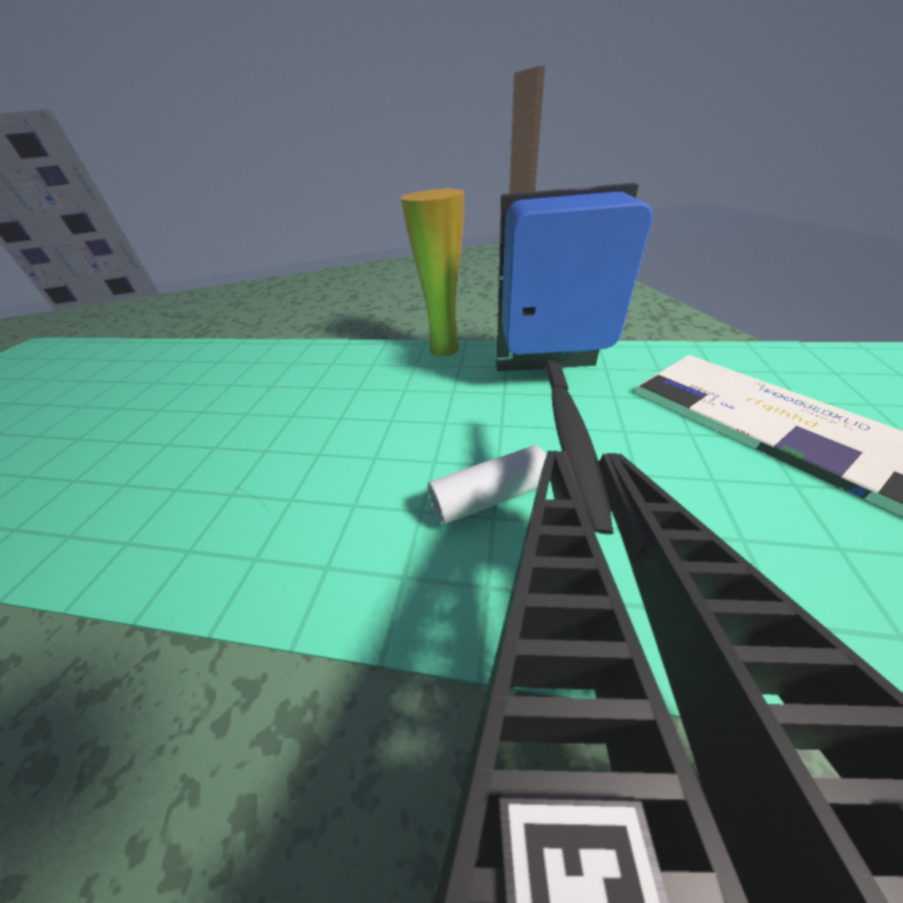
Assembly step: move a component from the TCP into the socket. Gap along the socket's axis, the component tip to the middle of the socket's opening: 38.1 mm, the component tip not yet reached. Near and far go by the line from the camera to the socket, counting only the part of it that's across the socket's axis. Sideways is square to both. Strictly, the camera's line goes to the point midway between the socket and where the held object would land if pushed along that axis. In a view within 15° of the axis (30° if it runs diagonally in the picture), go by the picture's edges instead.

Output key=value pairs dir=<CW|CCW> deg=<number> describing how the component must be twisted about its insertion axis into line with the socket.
dir=CCW deg=20
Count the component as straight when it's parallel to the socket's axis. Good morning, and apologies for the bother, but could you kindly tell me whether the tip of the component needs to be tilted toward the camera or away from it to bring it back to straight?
Away
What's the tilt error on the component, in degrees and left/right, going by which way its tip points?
2° right
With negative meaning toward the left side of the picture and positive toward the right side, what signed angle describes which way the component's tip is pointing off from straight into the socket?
+2°
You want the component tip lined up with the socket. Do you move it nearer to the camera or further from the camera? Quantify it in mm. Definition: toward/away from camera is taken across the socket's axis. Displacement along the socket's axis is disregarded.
7.3 mm nearer
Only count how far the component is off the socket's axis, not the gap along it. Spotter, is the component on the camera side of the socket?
No
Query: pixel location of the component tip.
(552, 365)
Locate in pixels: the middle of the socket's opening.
(529, 311)
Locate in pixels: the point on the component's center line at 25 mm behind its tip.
(564, 406)
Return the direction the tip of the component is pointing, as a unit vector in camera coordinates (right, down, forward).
[0.03, -0.73, 0.68]
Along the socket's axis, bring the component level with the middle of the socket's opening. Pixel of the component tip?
(536, 324)
